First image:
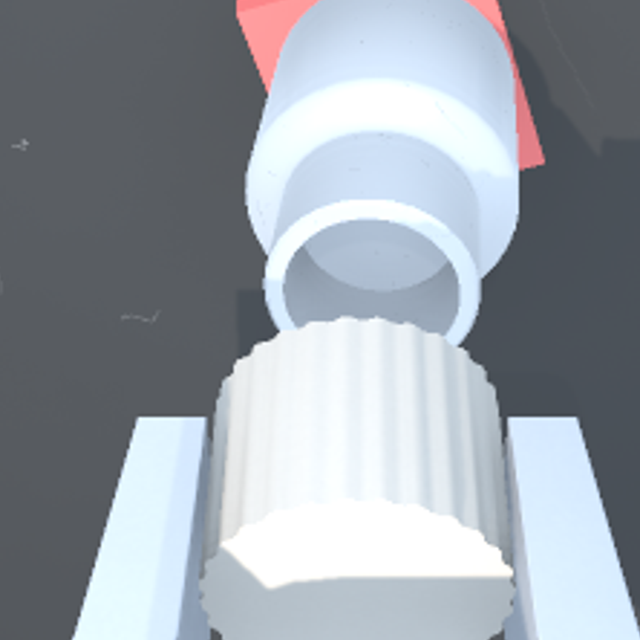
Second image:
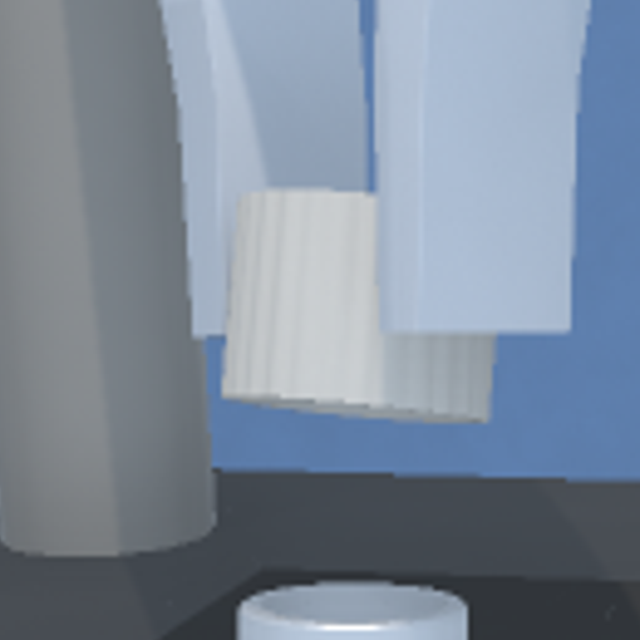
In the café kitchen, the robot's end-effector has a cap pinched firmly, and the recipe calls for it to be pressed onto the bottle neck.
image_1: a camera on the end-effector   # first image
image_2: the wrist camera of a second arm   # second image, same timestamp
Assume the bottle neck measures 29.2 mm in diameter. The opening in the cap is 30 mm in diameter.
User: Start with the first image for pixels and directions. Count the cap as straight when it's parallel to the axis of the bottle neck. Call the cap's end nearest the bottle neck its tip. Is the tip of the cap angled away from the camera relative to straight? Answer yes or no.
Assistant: no
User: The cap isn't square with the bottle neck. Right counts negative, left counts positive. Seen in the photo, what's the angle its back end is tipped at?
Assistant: -5°
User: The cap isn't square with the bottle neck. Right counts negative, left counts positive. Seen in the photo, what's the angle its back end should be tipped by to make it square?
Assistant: 5°
